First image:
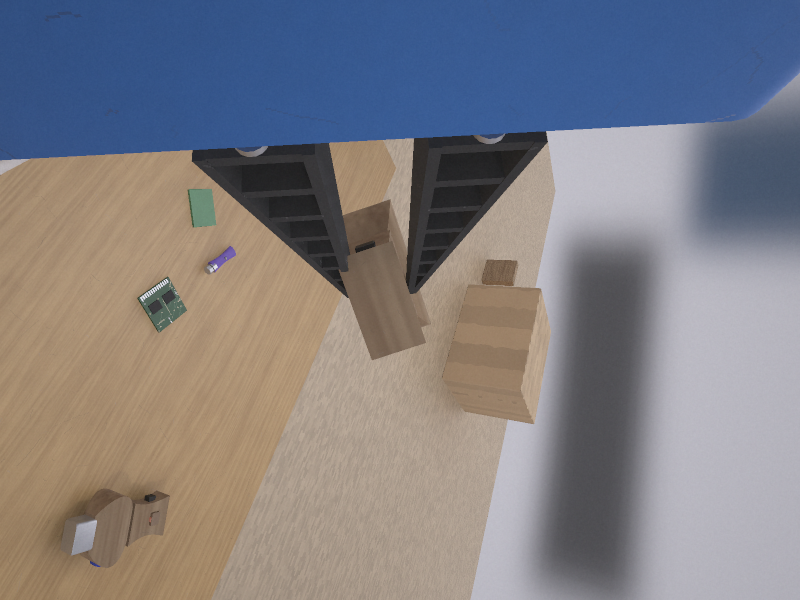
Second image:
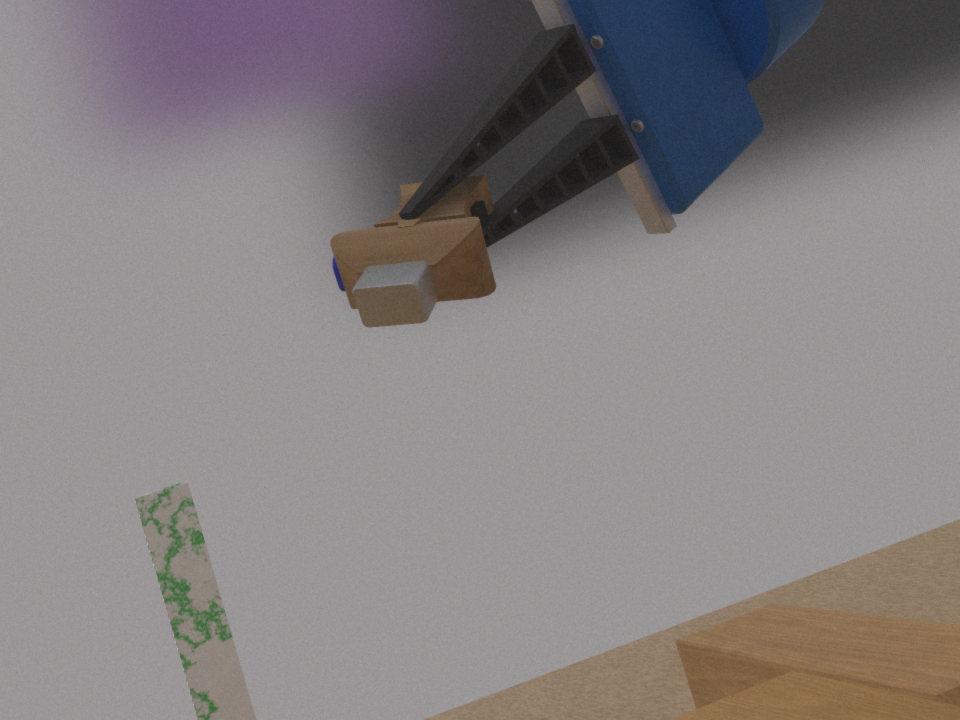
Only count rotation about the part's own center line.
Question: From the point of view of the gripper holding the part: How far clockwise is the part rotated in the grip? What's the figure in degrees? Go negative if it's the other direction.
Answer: -15

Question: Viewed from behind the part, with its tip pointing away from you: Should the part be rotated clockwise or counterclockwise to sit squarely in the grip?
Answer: clockwise

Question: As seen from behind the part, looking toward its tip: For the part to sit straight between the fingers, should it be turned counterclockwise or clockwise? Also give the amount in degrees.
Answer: 15° clockwise
